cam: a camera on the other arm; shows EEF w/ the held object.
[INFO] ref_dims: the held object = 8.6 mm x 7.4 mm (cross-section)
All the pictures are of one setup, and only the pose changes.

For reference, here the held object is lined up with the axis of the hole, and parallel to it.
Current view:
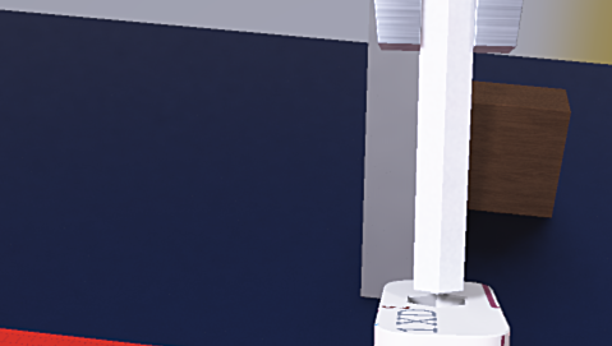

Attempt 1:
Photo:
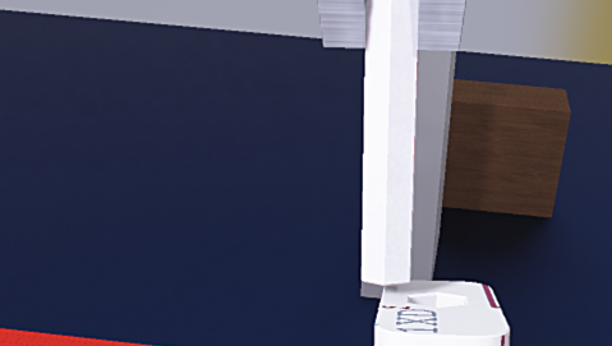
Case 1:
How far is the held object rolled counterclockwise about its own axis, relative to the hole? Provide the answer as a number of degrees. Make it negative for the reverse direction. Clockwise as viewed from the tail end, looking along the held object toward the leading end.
-2

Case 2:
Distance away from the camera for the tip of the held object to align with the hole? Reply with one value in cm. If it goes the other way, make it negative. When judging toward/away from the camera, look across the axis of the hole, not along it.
-0.37

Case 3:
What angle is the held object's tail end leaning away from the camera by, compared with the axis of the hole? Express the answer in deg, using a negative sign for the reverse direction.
-3

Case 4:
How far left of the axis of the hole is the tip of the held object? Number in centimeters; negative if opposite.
+0.80
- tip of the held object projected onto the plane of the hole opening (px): (386,293)
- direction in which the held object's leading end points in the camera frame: [-0.03, 0.96, 0.27]

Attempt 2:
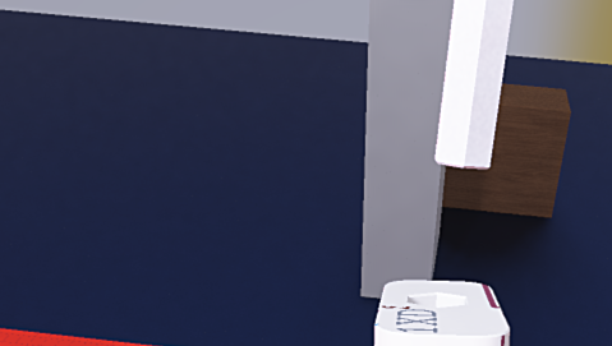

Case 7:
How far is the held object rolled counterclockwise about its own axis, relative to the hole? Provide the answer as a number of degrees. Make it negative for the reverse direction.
+1

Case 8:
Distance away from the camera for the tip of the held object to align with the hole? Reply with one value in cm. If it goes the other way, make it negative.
+0.61

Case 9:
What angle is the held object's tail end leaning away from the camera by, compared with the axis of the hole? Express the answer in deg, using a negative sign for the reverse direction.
-3

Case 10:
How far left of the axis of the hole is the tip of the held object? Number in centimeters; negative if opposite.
-0.28
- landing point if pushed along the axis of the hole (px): (455,309)
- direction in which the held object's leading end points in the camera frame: [-0.11, 0.96, 0.27]

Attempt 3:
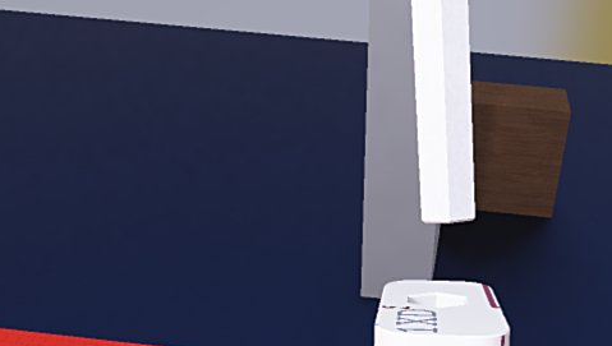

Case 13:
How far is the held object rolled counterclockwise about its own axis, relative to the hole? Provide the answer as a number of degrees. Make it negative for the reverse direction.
+1

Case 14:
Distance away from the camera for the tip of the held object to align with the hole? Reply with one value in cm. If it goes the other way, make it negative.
+0.44

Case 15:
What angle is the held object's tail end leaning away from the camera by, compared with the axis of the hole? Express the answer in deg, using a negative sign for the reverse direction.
0

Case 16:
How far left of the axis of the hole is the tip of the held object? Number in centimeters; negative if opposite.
-0.11
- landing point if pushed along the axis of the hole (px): (444,306)
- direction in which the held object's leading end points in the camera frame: [0.05, 0.98, 0.21]
